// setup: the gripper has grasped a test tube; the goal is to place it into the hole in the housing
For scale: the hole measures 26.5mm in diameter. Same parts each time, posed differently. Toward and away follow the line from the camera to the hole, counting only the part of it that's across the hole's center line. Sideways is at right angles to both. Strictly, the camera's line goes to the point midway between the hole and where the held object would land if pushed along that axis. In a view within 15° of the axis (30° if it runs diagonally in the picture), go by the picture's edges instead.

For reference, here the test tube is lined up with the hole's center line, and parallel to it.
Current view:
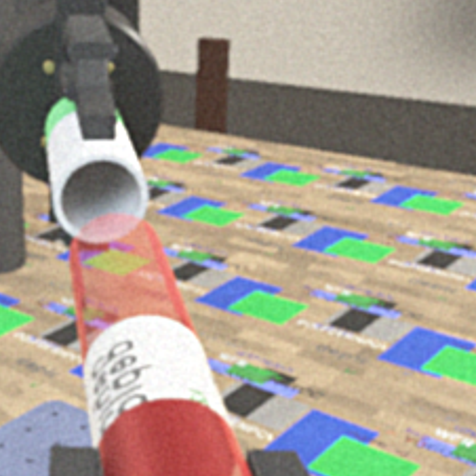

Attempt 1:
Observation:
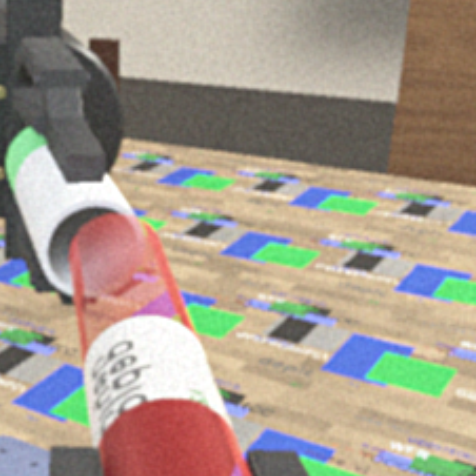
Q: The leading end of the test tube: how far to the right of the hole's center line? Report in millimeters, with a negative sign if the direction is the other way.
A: 5

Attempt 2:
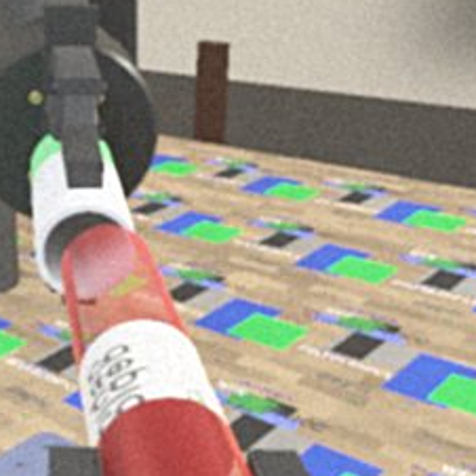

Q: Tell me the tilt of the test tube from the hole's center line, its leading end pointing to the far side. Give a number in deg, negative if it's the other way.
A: 2

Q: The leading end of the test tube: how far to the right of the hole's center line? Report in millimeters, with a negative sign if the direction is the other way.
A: 5

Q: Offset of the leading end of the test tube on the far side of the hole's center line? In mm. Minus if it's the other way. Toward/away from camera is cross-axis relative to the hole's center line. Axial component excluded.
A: -2

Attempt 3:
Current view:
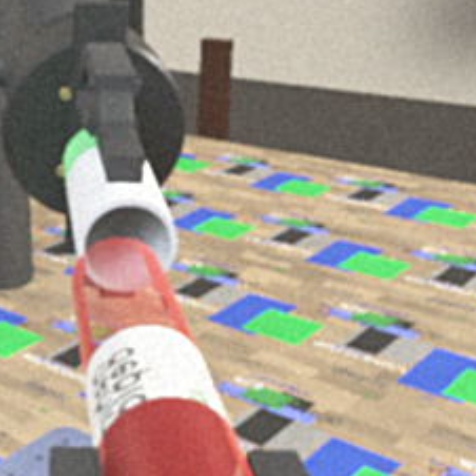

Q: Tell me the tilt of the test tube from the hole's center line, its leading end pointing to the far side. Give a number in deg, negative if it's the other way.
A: 4

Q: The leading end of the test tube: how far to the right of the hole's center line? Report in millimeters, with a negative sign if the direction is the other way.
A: -5

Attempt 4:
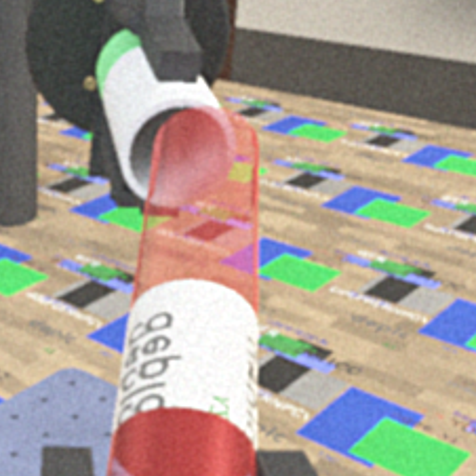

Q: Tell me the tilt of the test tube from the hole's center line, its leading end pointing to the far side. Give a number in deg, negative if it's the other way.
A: -9

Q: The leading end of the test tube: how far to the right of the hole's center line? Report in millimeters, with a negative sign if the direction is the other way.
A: 7

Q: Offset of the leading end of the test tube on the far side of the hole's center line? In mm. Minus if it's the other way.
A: -3

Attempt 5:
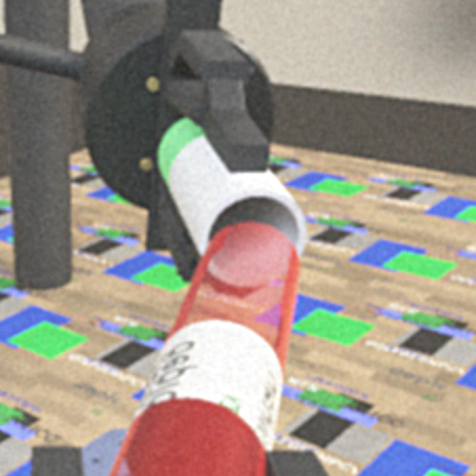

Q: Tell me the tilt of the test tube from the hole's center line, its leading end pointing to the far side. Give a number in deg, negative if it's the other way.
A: 11

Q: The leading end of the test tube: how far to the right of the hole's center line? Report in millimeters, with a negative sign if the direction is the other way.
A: -5

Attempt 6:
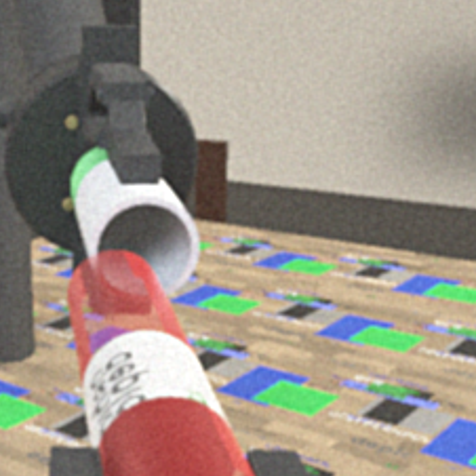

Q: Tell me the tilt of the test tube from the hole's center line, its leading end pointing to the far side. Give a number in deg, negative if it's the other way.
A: 0

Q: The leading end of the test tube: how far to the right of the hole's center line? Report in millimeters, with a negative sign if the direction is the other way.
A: -13

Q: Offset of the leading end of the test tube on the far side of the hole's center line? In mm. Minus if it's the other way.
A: 8

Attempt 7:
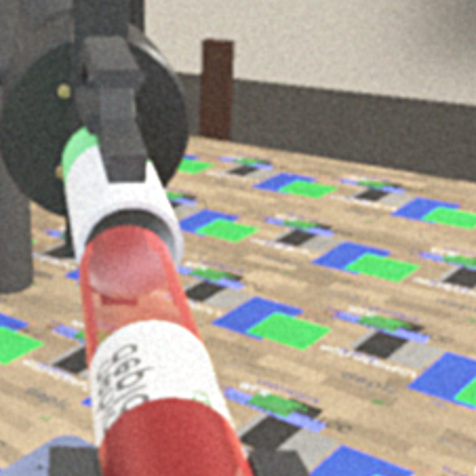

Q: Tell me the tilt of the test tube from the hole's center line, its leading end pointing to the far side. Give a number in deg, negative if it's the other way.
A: 3

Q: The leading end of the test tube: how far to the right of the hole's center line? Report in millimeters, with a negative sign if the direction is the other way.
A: -3

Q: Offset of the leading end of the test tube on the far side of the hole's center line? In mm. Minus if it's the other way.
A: 1
